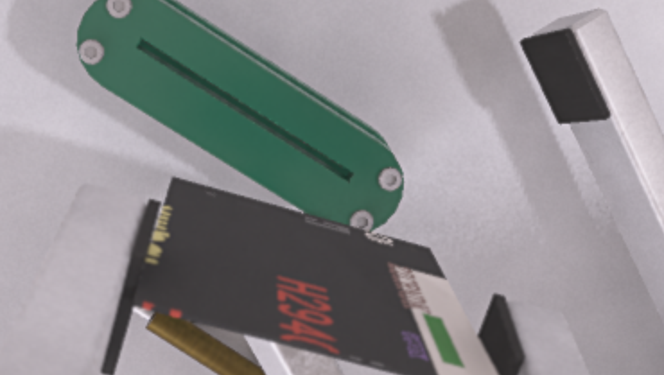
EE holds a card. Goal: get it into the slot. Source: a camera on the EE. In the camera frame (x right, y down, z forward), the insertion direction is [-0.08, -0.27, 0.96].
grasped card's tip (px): (302, 214)
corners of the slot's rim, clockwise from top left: (142, 38), (353, 173), (348, 181), (136, 47)
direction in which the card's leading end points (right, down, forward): [-0.08, -0.27, 0.96]
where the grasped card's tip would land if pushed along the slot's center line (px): (297, 182)
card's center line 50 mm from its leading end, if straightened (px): (313, 281)
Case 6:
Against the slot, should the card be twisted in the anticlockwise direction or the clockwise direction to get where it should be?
clockwise
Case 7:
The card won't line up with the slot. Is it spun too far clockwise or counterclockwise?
It's spun 17° too far counterclockwise.
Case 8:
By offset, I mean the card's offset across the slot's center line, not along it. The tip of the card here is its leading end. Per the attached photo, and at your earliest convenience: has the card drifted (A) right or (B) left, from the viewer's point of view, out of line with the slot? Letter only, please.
A
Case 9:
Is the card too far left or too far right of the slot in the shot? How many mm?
Right, 10.8 mm
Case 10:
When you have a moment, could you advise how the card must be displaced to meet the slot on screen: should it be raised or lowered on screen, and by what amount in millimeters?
Raised, 16.0 mm
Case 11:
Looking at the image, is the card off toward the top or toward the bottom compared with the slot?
It's off toward the bottom of the image.
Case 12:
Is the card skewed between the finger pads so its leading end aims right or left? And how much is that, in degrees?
0°
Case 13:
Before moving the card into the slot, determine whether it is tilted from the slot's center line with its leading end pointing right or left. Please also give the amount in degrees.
0°
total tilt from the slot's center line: 0°
